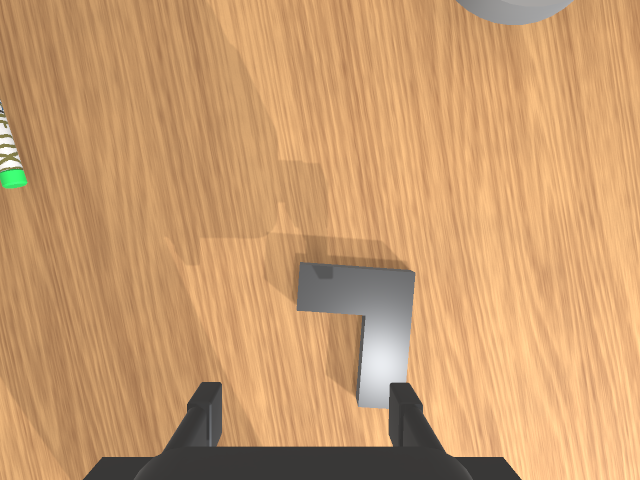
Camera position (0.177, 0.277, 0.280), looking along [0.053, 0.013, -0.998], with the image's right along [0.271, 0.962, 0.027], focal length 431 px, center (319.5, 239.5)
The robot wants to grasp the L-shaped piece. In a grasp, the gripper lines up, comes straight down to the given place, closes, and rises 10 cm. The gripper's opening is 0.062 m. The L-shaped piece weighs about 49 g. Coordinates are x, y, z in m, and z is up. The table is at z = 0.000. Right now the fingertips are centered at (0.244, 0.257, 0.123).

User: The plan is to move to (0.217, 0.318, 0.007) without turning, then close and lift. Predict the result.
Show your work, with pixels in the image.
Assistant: Open fingertips: (338, 262) and (435, 263)
Their height above the table: 0.007 m
Way in: a finger hits the L-shaped piece at (326, 266).
Answer: A finger hits the L-shaped piece on the way in.

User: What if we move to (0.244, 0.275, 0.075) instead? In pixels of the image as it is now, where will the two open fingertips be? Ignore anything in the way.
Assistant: (277, 354) and (405, 355)

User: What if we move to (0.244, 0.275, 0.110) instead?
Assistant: (270, 382) and (423, 383)
